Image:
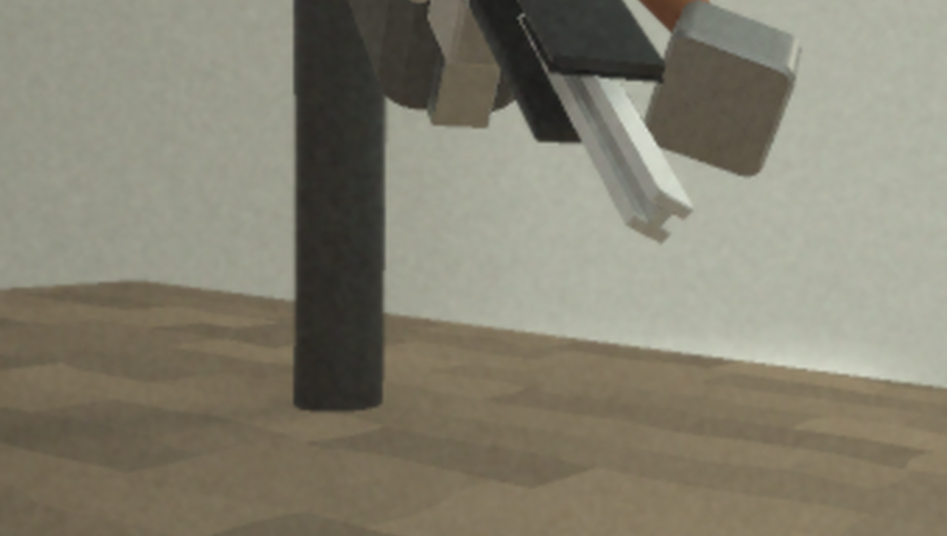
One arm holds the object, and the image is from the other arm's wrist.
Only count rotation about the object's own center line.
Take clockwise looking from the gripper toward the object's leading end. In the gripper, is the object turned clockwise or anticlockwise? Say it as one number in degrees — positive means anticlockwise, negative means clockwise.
27

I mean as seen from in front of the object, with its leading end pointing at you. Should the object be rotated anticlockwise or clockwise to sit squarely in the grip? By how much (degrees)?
27° anticlockwise
